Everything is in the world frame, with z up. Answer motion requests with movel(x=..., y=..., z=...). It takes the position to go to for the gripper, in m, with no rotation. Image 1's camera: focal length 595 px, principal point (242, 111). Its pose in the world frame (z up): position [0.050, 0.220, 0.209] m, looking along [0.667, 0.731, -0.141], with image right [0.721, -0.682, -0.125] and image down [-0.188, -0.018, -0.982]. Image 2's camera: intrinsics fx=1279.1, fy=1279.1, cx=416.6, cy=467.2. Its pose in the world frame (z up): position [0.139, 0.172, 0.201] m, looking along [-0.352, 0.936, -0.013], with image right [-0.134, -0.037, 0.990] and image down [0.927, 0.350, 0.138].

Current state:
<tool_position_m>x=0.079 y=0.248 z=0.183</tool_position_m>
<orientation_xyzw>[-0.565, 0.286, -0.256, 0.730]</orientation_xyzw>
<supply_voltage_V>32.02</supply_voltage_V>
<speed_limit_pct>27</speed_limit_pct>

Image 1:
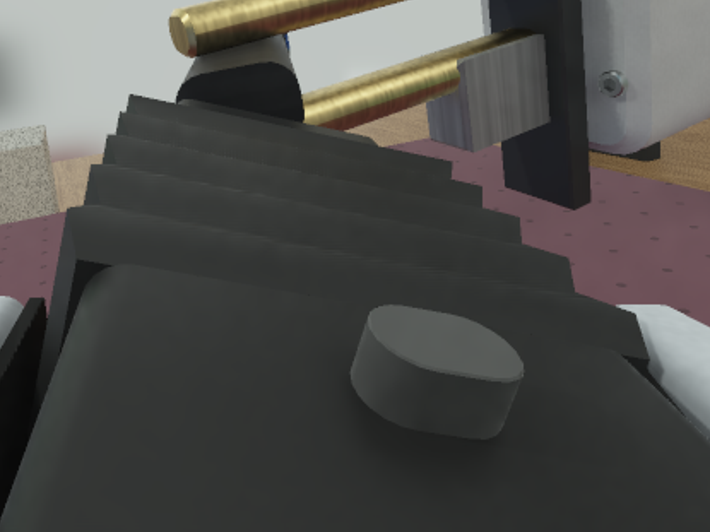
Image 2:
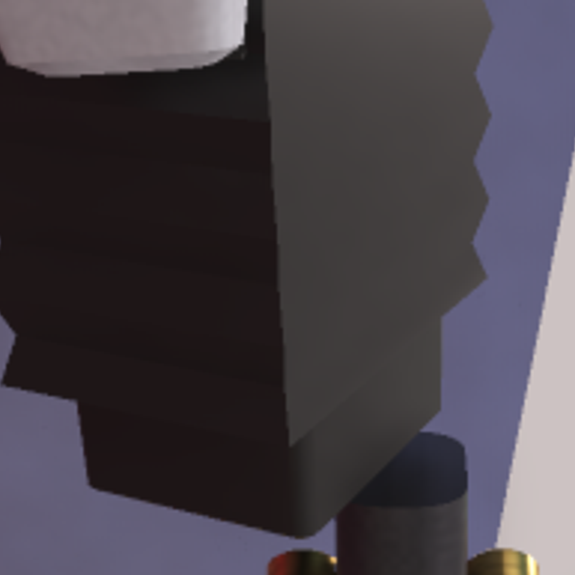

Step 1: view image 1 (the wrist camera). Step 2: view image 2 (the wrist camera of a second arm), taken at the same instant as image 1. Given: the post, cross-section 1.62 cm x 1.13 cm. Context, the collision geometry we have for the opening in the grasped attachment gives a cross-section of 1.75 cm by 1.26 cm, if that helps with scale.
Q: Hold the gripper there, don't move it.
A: movel(x=0.079, y=0.248, z=0.183)
